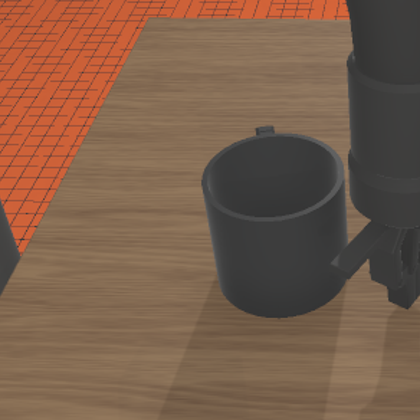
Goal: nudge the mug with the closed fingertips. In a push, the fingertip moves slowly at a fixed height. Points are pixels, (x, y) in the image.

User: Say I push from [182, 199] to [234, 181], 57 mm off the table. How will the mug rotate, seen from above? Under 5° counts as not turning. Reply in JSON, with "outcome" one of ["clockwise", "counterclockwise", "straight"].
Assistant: {"outcome": "clockwise"}
